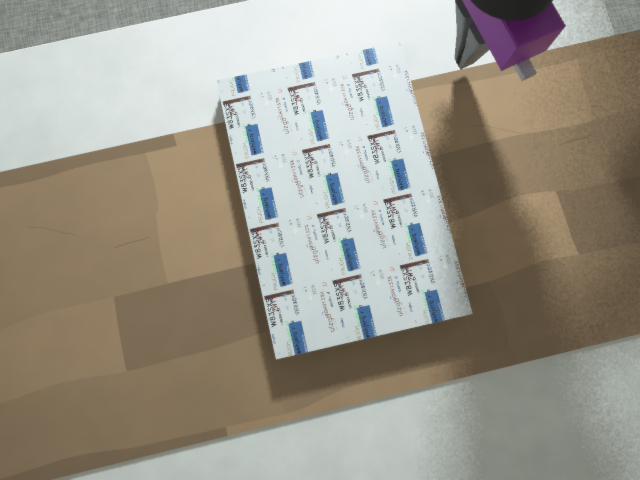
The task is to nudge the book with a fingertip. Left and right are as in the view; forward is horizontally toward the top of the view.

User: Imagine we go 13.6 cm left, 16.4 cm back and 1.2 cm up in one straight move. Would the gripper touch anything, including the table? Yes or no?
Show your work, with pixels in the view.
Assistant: Path of the gripper's tip: [463, 61] to [288, 267]
Height above the table: 1.4 cm to 2.6 cm
After 5.1 cm, a finger hits the book at [415, 101].
Answer: Yes
